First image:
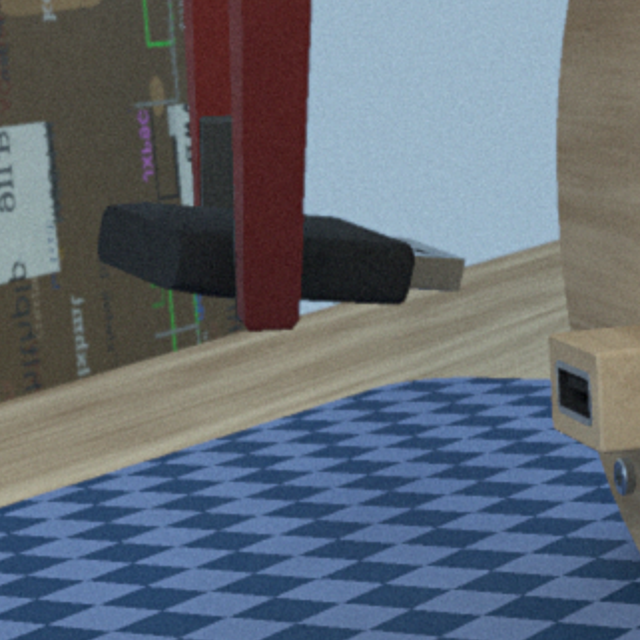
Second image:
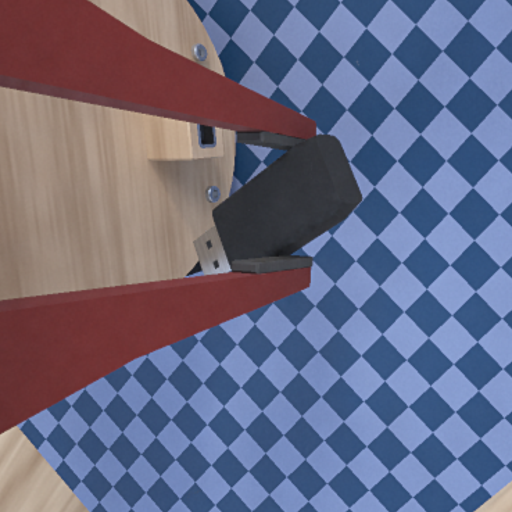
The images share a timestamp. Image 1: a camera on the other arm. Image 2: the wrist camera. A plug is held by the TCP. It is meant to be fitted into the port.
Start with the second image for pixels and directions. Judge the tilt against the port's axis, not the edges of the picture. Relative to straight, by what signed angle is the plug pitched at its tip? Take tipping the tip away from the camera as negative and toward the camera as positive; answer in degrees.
-14°
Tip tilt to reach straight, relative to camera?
14° toward the camera.
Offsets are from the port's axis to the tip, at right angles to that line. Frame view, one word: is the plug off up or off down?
down
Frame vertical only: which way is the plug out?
Toward the bottom
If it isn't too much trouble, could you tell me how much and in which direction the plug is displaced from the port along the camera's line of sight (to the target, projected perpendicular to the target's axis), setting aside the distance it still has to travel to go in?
8.7 mm toward the camera
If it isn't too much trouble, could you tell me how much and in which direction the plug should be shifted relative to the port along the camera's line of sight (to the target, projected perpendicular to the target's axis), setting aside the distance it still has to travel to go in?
8.7 mm away from the camera
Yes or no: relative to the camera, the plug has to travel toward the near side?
No
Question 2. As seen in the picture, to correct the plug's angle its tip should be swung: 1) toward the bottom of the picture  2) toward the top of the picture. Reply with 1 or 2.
2
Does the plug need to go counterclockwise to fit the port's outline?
Yes
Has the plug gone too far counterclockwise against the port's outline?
No
